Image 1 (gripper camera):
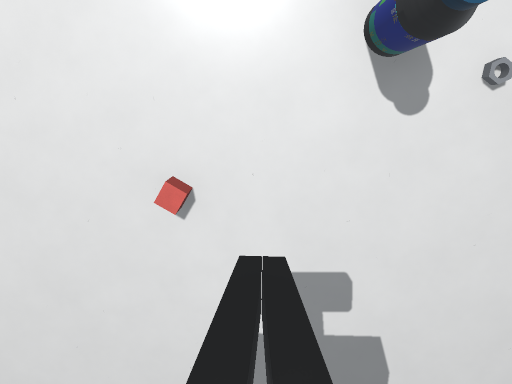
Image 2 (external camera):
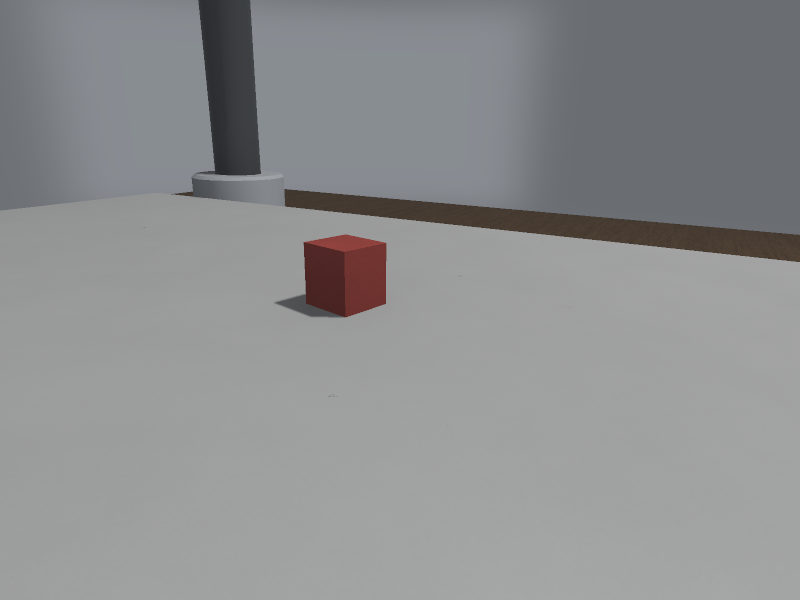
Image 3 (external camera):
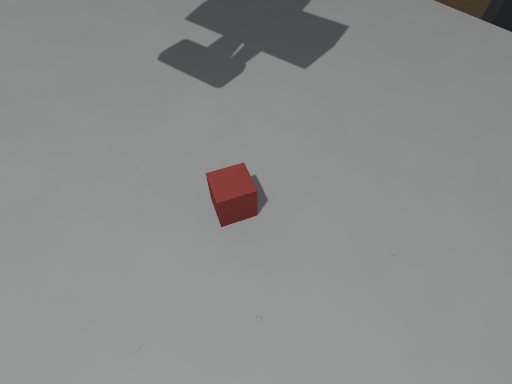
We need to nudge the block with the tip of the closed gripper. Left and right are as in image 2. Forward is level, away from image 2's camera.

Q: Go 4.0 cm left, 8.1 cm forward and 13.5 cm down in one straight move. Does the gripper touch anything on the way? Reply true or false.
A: false
